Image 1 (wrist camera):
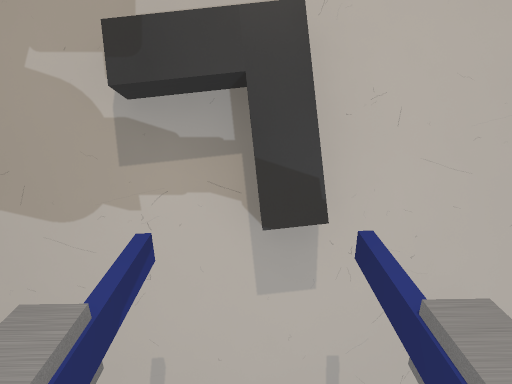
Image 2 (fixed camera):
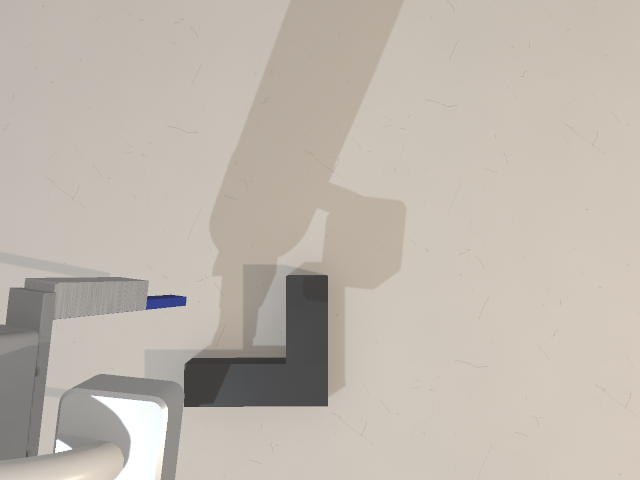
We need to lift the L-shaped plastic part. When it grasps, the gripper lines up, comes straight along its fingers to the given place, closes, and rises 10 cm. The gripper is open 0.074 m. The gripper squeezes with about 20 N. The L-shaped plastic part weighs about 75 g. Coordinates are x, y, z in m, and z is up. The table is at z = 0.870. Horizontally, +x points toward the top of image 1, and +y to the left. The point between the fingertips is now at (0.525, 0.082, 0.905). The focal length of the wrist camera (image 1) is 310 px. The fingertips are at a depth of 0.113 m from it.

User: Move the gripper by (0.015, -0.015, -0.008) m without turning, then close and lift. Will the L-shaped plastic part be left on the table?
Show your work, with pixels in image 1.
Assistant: Open fingertips: (199, 205) and (387, 203)
Their height above the table: 0.027 m
Way in: clear.
Between the pads: nothing. They close 0.006 m short of it.
Answer: Yes
